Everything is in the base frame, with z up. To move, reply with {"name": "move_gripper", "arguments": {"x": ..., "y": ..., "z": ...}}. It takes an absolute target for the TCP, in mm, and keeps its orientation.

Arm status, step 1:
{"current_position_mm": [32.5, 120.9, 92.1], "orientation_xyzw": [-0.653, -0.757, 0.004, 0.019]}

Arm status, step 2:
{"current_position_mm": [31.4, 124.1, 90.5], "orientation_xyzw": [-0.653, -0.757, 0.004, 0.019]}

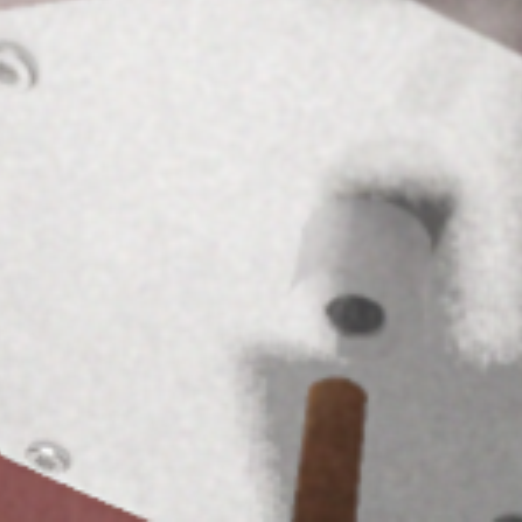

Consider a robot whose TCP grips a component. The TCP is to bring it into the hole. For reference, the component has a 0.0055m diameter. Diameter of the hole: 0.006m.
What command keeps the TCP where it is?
{"name": "move_gripper", "arguments": {"x": 31.4, "y": 124.1, "z": 90.5}}
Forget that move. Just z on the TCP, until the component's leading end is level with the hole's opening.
{"name": "move_gripper", "arguments": {"x": 31.4, "y": 124.1, "z": 79.2}}
